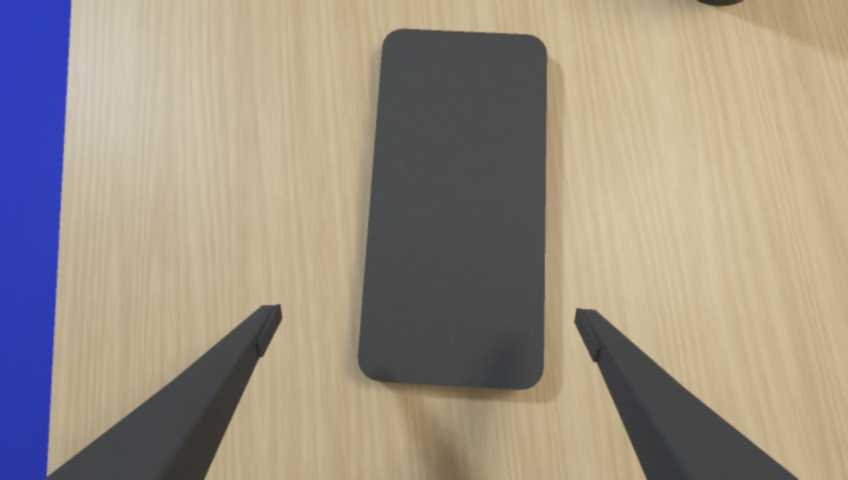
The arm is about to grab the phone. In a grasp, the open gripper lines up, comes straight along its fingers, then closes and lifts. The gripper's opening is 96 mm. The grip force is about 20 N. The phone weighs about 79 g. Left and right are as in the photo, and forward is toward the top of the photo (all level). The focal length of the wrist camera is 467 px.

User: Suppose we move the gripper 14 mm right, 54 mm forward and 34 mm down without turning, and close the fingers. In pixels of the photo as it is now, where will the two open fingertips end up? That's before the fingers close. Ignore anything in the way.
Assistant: [346, 184] and [575, 186]

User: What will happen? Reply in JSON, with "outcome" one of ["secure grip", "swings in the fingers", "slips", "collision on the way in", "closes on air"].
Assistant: {"outcome": "secure grip"}

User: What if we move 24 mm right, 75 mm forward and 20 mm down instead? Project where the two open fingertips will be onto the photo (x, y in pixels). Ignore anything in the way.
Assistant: [367, 122] and [608, 124]

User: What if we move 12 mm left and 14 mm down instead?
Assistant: [261, 312] and [530, 315]

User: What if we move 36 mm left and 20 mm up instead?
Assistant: [136, 309] and [471, 313]

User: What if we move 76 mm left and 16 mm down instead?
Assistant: [88, 312] and [351, 315]
